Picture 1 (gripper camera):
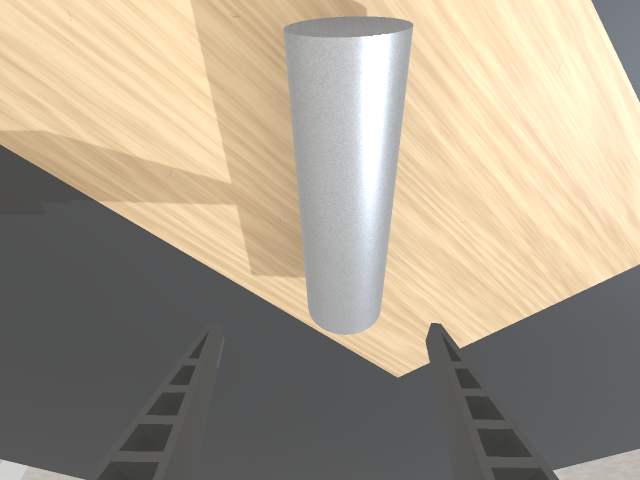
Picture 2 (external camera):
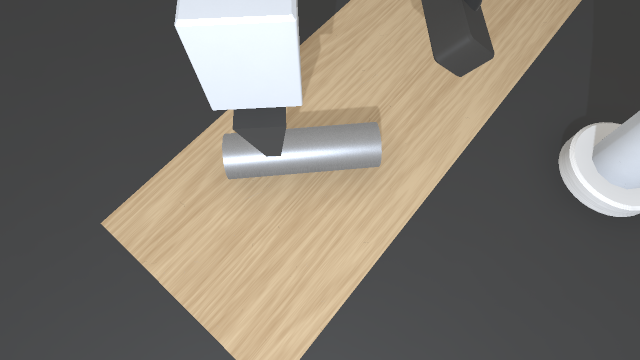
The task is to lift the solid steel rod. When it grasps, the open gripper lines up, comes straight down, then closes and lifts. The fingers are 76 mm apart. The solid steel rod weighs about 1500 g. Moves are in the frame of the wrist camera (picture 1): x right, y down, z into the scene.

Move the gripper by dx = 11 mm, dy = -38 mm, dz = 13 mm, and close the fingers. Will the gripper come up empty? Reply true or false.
true

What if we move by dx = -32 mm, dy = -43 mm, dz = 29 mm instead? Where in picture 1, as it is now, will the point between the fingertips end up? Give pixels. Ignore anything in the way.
[252, 220]

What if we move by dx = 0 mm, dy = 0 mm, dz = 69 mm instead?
[323, 299]
